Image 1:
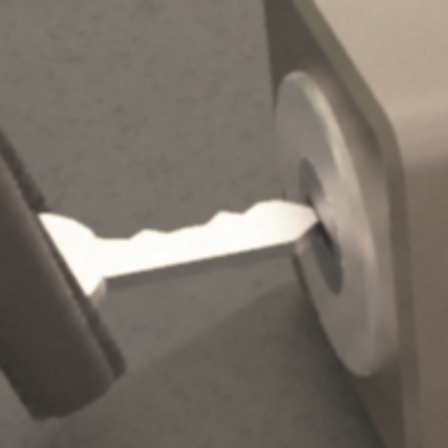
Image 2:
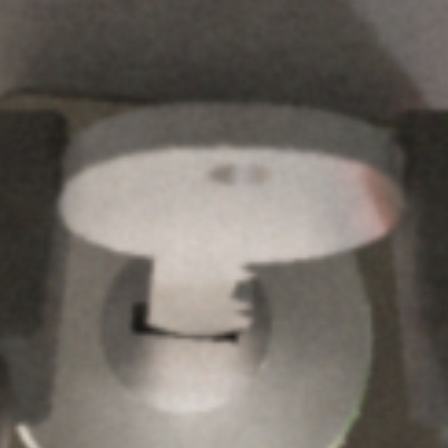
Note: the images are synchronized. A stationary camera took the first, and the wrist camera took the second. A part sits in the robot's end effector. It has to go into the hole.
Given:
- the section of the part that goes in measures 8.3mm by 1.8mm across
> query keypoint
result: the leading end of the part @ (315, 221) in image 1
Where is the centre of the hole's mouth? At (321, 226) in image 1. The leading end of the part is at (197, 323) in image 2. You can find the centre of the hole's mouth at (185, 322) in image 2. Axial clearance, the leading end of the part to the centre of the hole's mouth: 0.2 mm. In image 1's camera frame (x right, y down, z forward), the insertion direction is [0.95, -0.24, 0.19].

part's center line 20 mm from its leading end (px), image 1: (121, 259)
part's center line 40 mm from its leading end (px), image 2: (241, 149)
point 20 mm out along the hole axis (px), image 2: (184, 243)
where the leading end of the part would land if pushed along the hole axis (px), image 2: (197, 324)
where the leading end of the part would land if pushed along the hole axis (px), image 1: (318, 221)
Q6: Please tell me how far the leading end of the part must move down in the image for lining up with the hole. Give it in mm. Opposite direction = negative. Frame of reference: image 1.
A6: +0.6
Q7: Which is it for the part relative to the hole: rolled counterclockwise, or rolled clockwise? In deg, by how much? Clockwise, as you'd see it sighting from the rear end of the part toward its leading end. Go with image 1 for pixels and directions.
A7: counterclockwise, 5°
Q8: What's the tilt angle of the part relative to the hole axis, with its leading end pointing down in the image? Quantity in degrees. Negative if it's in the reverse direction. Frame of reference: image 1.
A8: +3
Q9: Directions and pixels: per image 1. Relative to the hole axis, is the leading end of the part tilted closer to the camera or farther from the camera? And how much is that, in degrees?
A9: closer, 3°
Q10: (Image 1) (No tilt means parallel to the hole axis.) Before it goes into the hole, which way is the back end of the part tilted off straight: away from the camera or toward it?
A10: The back end is tilted 3° away from the camera.
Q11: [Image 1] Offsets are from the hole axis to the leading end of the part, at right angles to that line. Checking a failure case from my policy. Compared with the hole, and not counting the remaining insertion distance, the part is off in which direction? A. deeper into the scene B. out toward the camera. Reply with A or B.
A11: A
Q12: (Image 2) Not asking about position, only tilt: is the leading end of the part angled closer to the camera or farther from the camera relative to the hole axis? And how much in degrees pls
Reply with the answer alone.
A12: farther, 1°
